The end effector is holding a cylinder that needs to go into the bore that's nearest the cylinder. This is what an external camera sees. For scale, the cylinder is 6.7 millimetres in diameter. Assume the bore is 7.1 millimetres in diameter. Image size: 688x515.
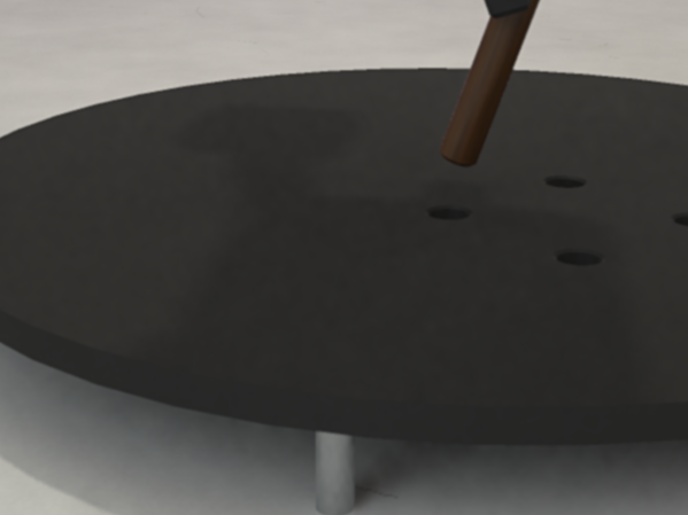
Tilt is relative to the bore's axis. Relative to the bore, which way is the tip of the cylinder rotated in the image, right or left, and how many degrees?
Left, 19 degrees
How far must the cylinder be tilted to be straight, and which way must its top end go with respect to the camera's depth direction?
3 degrees, top end away from the camera
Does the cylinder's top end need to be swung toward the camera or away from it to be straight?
The top end needs to be swung away from the camera.
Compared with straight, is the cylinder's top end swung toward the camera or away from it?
The top end is swung toward the camera.
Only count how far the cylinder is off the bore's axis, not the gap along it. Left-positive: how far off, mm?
-1 mm
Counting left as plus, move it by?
1 mm
